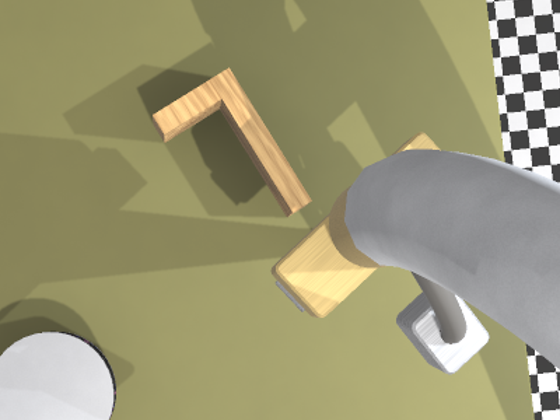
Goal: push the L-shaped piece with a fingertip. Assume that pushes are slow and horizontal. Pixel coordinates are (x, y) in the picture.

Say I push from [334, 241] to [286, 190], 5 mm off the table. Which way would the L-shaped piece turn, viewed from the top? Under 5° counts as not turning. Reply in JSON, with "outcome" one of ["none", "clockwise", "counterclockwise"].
{"outcome": "none"}
